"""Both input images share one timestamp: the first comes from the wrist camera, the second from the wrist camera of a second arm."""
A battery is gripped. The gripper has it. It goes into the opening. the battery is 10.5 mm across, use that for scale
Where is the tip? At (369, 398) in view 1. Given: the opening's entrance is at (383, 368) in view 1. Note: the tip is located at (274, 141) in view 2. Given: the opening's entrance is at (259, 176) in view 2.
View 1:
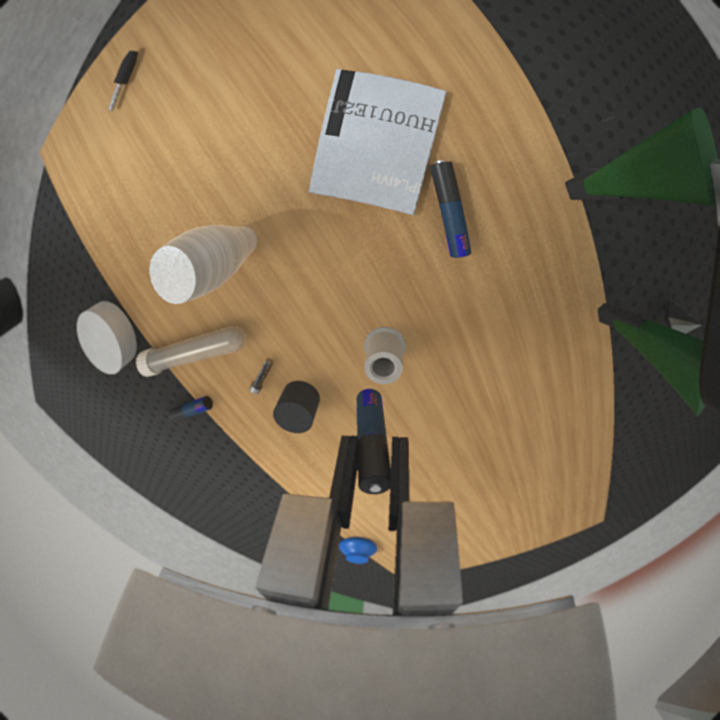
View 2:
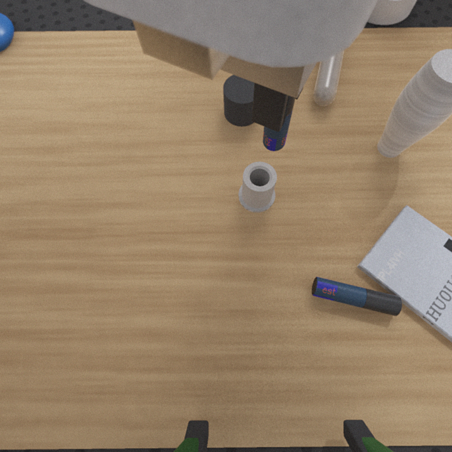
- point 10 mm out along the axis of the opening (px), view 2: (261, 166)
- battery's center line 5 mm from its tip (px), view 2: (274, 135)
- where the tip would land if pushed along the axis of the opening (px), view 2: (267, 171)
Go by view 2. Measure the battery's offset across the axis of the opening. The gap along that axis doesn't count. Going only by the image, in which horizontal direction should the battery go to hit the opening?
Leftward
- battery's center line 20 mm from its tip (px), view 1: (371, 432)
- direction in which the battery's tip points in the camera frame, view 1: [-0.02, -0.51, 0.86]
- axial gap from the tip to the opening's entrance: 26.4 mm
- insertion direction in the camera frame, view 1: [0.10, -0.52, 0.85]
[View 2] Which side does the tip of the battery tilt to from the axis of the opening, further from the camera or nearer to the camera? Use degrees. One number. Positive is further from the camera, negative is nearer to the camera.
7
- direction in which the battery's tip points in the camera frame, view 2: [0.06, 0.23, 0.97]
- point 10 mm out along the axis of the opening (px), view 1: (382, 380)
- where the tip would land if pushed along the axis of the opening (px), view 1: (373, 364)
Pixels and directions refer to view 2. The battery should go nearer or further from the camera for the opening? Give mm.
Nearer, 4.0 mm.
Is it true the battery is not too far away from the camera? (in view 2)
No
